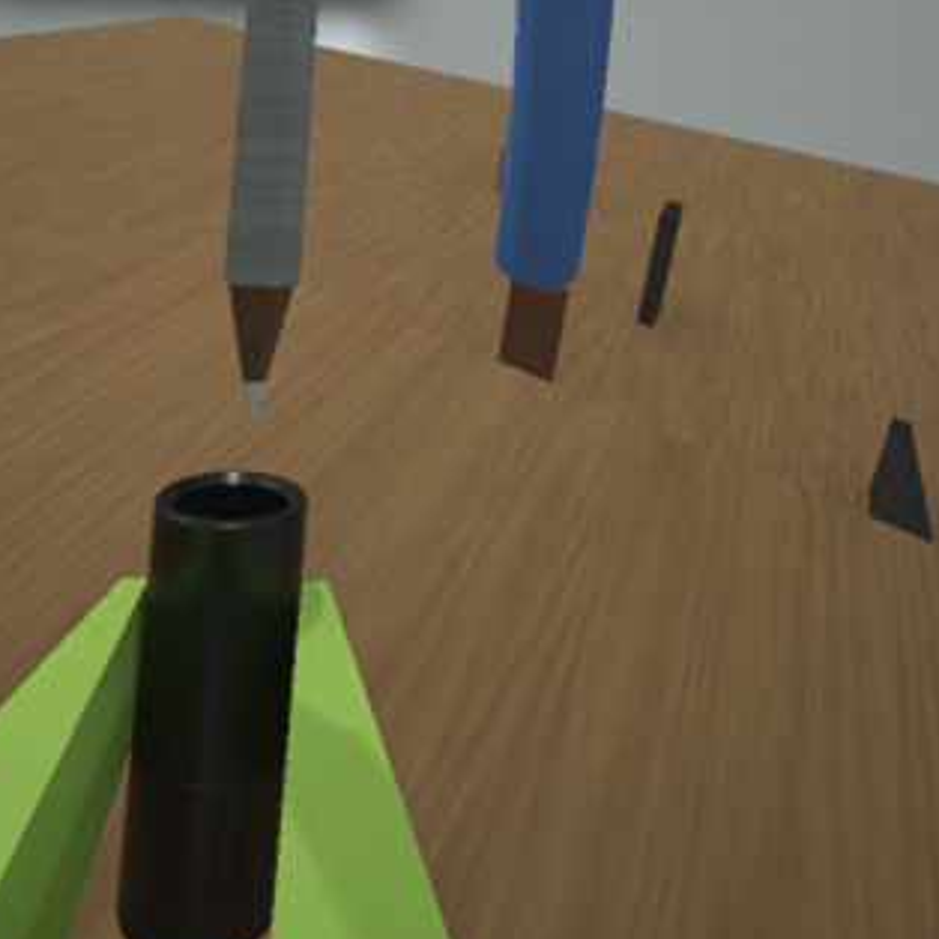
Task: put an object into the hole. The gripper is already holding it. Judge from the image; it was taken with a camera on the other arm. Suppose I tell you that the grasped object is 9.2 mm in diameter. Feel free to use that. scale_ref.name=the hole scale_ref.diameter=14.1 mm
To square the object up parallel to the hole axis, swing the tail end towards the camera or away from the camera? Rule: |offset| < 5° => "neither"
neither
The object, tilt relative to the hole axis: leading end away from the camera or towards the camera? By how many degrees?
0°
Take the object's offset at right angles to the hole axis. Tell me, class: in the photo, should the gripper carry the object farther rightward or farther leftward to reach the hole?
It should carry it farther leftward.
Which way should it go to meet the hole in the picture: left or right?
Left
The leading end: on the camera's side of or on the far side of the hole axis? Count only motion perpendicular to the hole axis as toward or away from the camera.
Camera's side
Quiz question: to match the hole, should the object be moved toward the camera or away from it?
Away from it
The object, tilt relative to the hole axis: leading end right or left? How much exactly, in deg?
0°
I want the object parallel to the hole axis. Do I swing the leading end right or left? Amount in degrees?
0°
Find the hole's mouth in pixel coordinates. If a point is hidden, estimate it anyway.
(232, 494)
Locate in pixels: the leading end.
(251, 414)
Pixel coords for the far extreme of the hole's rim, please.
(234, 475)
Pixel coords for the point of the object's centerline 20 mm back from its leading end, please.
(265, 237)
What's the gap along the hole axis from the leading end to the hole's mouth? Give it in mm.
11.3 mm
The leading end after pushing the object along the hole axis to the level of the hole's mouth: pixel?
(243, 521)
